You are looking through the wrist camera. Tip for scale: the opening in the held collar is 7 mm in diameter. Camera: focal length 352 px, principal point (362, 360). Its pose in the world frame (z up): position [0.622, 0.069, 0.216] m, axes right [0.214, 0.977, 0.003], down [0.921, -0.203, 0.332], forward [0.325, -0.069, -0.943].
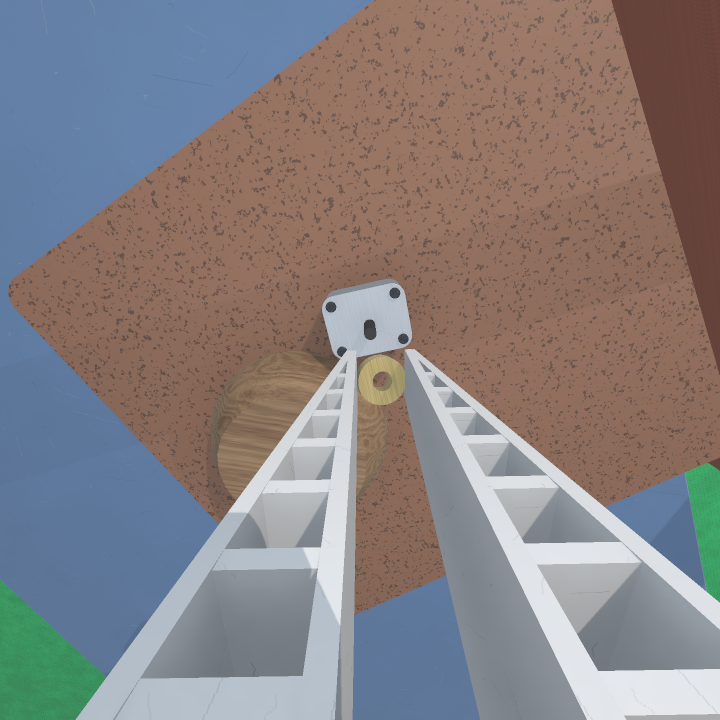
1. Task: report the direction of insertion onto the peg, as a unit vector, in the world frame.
[0.00, 0.00, -1.00]
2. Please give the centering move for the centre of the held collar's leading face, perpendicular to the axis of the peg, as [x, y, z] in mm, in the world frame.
[-1.9, -1.3, 0.0]
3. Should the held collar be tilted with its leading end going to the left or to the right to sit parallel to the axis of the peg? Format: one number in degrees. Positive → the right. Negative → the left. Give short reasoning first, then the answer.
Leading end at (378, 377)
10 mm back along its center line: (385, 383)
If it were straight, that would be at (380, 389)
The difference has a component of 5.9 px to the right
At about 2.97 px/mm, that's 5.9 / 2.97 = 2.0 mm
Its tail end leans asin(2.0 / 10) = 12° that way, so its leading end points to the left
Answer: 12
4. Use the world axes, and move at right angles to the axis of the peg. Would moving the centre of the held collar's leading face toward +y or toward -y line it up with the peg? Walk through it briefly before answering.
Move to the right ≈ -1.5 mm, along [0.10, 0.99, 0.00]
Move away from the viewer ≈ -1.8 mm, along [0.99, -0.10, 0.00]
y: -1.5 × 0.99 + -1.8 × -0.1 = -1.3 mm
Answer: -y
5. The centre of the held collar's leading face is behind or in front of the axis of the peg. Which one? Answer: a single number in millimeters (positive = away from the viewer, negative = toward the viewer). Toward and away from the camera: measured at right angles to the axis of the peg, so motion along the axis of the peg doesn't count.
1.8
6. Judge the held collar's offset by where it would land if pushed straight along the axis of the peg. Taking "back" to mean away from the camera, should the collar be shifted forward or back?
forward
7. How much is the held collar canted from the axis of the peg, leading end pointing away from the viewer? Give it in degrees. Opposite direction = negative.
9
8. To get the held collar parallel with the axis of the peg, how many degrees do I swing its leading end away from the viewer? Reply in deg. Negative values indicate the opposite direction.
-9
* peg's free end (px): (370, 334)
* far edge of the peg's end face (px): (371, 339)
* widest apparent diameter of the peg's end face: 12 px
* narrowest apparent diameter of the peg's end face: 12 px
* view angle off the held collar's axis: 18°
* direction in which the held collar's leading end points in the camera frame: [-0.18, -0.15, 0.97]
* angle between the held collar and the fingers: 15°
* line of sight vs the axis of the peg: 15°
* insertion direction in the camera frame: [0.00, -0.33, 0.94]
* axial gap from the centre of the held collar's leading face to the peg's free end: 54.9 mm
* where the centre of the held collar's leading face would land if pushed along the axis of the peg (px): (373, 337)
